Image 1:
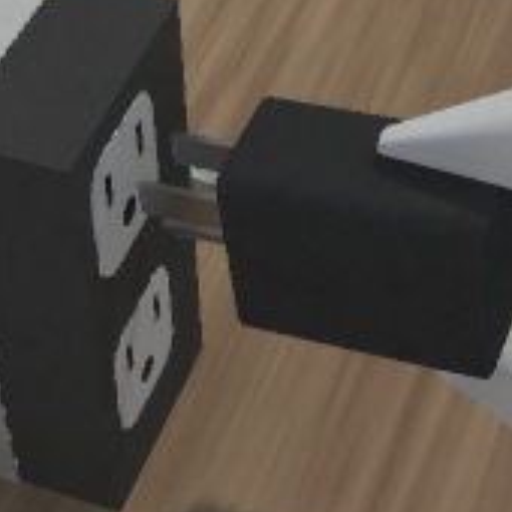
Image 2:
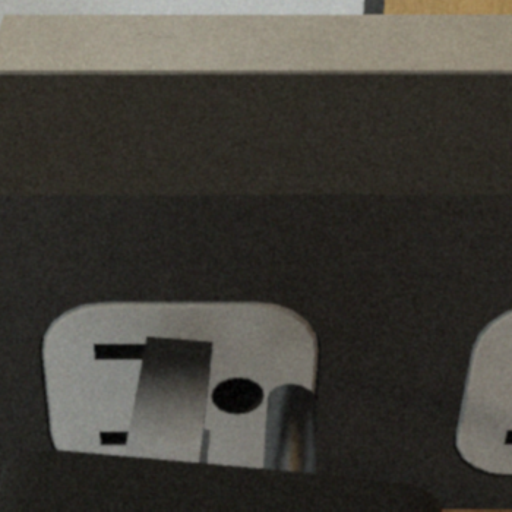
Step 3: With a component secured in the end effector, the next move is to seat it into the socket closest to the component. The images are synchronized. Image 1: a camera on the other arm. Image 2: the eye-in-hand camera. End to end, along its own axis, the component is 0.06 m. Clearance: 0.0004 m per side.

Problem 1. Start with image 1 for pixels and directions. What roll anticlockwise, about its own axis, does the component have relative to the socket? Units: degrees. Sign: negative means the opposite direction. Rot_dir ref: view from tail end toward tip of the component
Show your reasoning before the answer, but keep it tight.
Across its tip, its midline runs from (143, 221) to (178, 166)
Matched to the socket, that would run from (143, 222) to (178, 166)
So it's rolled about 1° clockwise
Final answer: -1

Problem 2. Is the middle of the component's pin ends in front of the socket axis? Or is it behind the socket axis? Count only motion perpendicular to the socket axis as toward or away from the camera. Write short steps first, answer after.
Image 1: tip at (161, 193), socket at (127, 186)
Image 2: tip at (231, 391), socket at (180, 396)
Let g be the gap along the axis, d the offset away from image 1's camera, and s the offset downward in image 1
s ≈ -0.2 mm
In image 1 it looks 5.9 mm out along the axis: 0.94 g + 0.33 d = 5.9
In image 2 it looks 5.0 mm across the axis (right is positive): 0.74 d + 0.67 s = 5.0
Solving: g = 3.8 mm, d = 6.9 mm
Final answer: Behind

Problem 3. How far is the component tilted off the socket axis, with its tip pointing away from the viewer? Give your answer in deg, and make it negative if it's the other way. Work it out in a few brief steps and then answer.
If it were straight, the component would be seen about 72° from end-on
It's seen about 66° from end-on
Its tail end leans 72 - 66 = 6° toward the viewer, so its tip points away from the viewer
Final answer: +6

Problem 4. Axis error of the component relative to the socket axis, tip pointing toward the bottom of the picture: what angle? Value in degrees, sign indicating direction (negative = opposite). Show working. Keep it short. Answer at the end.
Tip at (161, 193)
50 mm back along its center line: (445, 250)
If it were straight, that would be at (448, 263)
The difference has a component of 11.7 px toward the top of the picture
At about 6.27 px/mm, that's 11.7 / 6.27 = 1.9 mm
Its tail end leans asin(1.9 / 50) = 2° that way, so its tip points toward the bottom of the picture
Final answer: +2
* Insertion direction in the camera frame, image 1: [-0.93, -0.21, 0.31]
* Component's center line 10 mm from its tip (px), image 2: (223, 477)
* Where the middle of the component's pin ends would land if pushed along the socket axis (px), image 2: (230, 362)
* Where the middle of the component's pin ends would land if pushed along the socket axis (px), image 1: (140, 188)
